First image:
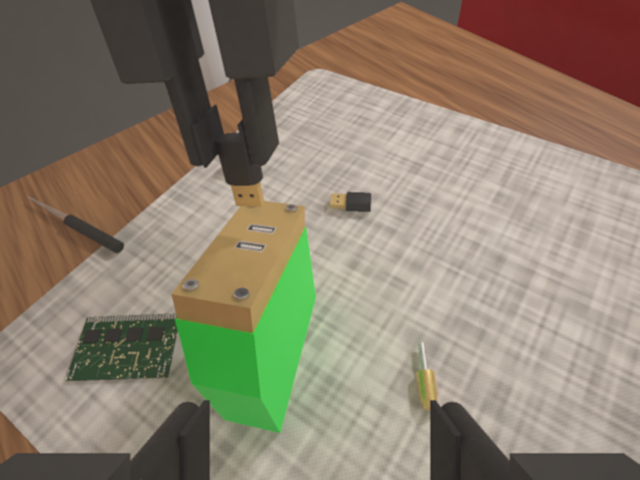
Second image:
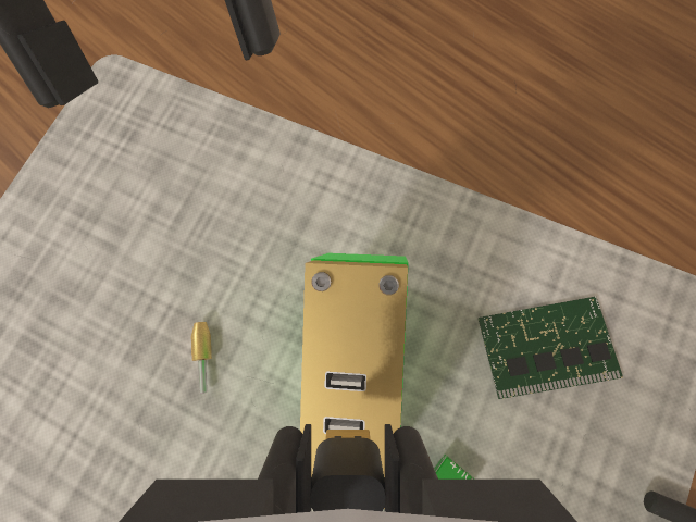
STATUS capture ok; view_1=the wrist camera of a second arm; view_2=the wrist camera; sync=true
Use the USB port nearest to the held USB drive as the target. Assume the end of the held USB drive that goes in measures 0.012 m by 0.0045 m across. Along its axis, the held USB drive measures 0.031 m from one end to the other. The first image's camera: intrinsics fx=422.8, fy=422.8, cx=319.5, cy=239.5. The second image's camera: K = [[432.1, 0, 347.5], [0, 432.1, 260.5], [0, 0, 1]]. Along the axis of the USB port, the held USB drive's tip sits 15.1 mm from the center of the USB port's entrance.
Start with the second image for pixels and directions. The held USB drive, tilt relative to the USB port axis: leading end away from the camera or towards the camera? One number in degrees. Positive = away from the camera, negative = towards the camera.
5
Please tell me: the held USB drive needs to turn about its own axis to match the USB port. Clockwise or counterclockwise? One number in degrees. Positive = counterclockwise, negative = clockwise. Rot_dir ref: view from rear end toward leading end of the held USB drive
-2
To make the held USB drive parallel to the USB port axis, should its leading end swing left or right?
right
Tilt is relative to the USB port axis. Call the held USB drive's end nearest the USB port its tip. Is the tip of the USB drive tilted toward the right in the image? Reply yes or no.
no
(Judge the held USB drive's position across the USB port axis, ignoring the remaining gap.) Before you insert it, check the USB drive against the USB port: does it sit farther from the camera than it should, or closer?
Closer
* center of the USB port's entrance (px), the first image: [261, 228]
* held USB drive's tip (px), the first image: [250, 204]
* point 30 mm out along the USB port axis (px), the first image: [257, 169]
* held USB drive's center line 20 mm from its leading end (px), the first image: [240, 163]
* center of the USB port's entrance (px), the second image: [343, 426]
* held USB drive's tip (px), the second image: [347, 437]
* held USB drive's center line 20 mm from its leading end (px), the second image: [347, 472]
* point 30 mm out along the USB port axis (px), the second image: [330, 480]
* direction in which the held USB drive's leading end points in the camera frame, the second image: [0.00, 0.00, 1.00]
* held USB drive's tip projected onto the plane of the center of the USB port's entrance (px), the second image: [353, 414]
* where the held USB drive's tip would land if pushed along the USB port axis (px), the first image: [252, 232]
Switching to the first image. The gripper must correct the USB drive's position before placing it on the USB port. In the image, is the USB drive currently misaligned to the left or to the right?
To the left
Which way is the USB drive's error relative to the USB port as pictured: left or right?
Left
